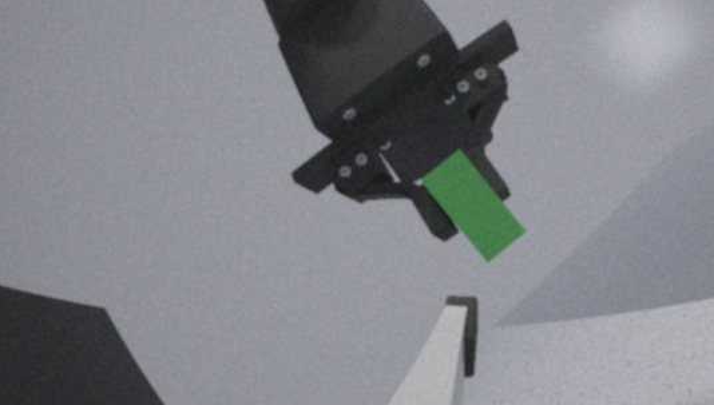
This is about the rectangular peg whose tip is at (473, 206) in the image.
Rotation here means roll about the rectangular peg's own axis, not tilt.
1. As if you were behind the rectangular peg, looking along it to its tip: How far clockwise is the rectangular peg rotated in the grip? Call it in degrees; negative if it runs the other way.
4

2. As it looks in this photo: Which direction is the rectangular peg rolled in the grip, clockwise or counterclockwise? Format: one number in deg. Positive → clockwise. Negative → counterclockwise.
-4

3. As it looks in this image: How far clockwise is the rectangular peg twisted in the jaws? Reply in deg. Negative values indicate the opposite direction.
-4

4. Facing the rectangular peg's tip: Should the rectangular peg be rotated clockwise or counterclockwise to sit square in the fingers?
clockwise
